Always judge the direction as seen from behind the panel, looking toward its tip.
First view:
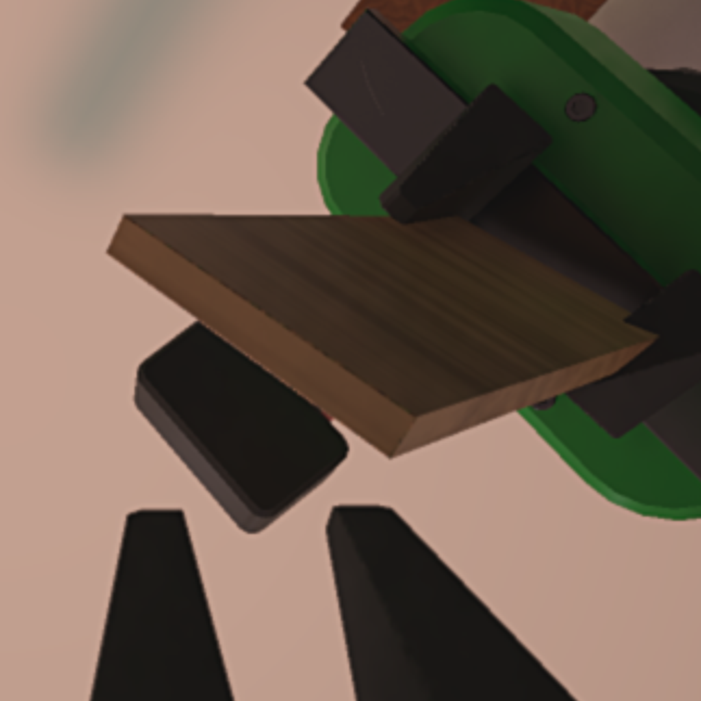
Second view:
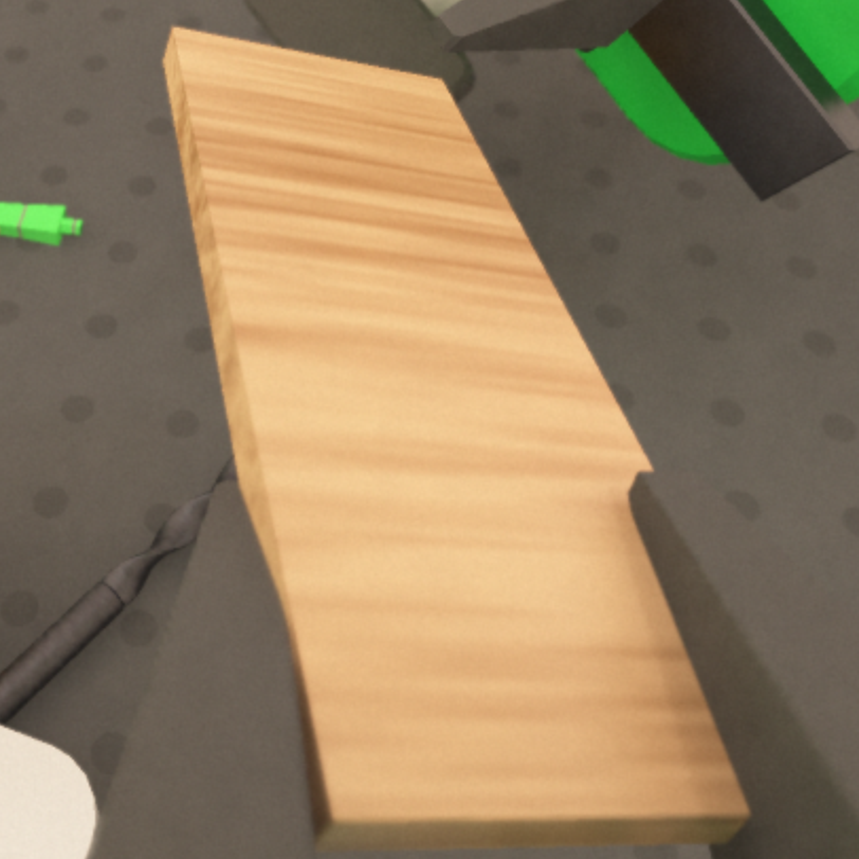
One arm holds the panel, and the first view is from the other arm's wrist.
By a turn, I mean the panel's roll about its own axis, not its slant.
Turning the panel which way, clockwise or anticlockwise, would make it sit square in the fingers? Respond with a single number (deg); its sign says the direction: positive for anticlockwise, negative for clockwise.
16

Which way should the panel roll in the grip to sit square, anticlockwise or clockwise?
anticlockwise
